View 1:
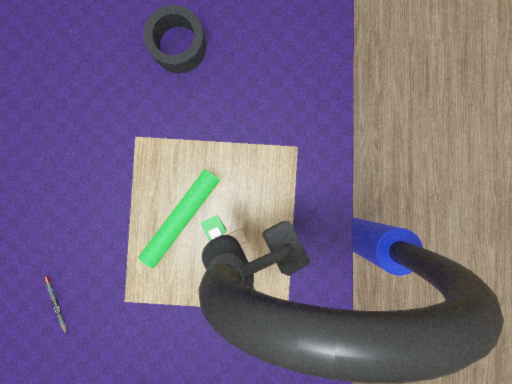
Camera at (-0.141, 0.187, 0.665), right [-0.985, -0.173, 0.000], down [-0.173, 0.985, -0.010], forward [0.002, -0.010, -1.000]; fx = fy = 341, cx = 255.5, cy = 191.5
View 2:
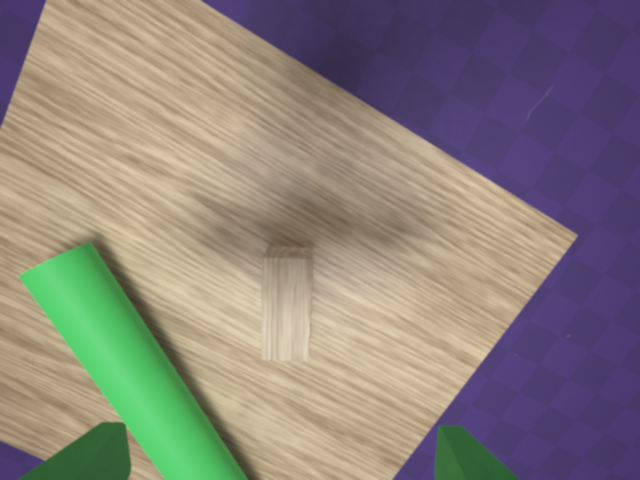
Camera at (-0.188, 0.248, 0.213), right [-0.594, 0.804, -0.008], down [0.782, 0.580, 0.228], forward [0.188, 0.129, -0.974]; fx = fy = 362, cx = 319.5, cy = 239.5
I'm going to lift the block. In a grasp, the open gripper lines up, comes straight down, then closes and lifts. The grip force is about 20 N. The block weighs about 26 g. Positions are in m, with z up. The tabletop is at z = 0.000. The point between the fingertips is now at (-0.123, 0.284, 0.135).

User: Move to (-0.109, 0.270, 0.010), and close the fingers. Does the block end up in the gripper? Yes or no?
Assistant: Yes

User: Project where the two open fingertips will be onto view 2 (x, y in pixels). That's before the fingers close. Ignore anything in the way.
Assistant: (206, 286) and (339, 287)

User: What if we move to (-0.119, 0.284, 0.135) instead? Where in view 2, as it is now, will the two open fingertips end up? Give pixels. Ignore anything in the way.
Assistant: (120, 456) and (425, 459)

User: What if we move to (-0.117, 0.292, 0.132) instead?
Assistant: (151, 466) and (442, 469)

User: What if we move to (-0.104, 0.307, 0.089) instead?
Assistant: (217, 418) and (416, 420)
